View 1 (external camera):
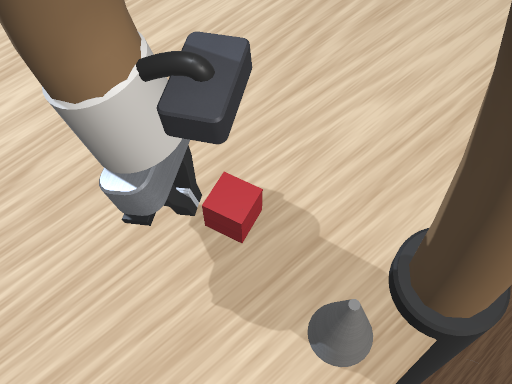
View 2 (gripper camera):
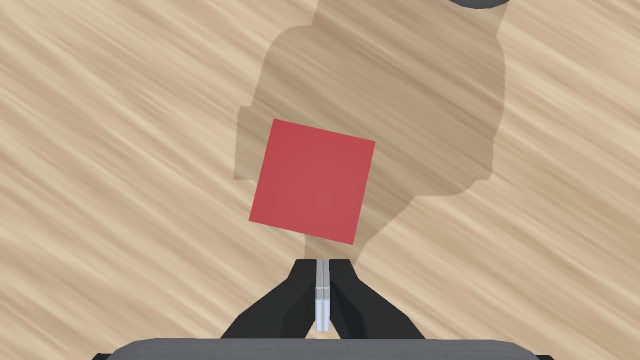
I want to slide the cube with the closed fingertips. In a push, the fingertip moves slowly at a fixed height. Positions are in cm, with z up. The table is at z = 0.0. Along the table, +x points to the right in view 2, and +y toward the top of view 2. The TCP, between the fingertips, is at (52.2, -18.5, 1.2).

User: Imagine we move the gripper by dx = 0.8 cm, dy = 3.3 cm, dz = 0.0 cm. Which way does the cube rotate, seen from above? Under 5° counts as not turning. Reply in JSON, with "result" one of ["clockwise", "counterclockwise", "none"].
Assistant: {"result": "counterclockwise"}

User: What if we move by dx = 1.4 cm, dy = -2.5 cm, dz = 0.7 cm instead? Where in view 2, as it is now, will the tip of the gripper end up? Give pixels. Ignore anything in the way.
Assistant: (359, 349)

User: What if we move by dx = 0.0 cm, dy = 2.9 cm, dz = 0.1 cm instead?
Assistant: (322, 205)
